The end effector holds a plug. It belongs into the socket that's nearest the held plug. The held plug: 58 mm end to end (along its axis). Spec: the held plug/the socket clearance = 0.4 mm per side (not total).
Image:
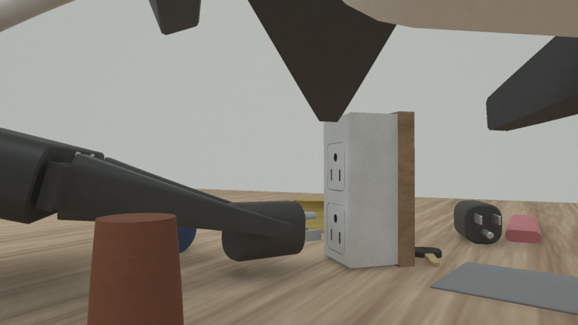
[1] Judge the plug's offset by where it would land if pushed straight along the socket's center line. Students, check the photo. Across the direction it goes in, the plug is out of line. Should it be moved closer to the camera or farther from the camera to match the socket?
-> Closer

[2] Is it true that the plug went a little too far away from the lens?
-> Yes

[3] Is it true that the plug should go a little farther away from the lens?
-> No

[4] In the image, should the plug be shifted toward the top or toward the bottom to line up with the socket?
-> Toward the bottom

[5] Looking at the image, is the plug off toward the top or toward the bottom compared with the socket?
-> It's off toward the top of the image.

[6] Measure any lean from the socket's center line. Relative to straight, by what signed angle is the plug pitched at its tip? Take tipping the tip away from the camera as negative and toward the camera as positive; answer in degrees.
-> -19°

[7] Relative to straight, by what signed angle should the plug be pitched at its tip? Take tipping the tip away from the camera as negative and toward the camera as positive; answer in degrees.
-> +19°

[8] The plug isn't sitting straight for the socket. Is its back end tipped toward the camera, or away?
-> Toward
